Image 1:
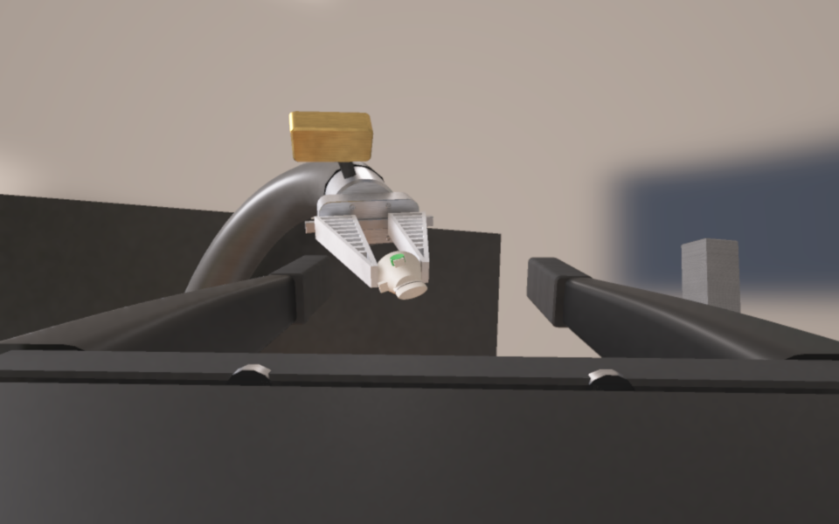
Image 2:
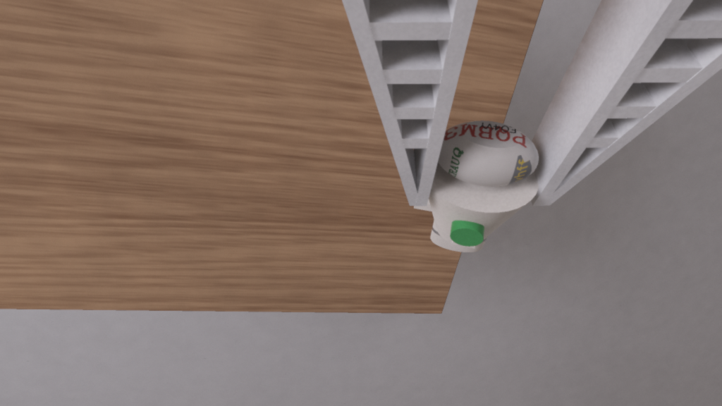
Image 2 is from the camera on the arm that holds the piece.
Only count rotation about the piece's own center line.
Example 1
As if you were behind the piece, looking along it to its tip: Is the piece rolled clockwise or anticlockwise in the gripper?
clockwise
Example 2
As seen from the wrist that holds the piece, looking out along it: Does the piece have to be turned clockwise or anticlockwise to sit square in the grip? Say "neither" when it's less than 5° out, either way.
anticlockwise
